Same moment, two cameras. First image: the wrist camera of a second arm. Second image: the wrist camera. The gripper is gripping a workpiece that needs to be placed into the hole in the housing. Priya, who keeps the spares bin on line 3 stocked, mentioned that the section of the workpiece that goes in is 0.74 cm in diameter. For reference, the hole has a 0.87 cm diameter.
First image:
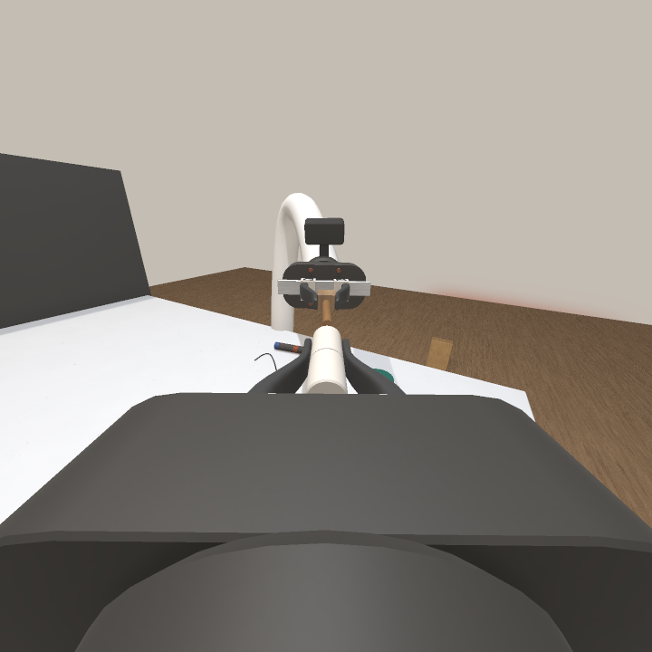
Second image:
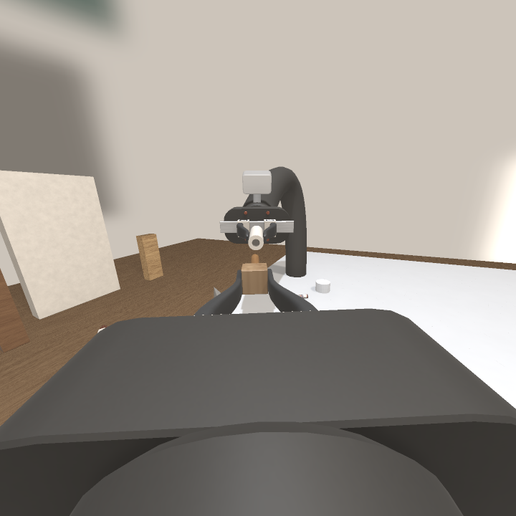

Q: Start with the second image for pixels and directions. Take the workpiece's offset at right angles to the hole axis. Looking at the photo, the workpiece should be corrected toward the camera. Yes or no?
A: Yes
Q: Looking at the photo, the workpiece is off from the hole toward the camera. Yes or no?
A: No
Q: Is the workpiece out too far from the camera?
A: Yes
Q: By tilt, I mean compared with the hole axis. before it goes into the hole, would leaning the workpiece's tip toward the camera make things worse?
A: no
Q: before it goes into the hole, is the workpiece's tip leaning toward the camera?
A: no
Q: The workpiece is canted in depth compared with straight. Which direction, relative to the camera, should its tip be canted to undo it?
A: Toward the camera
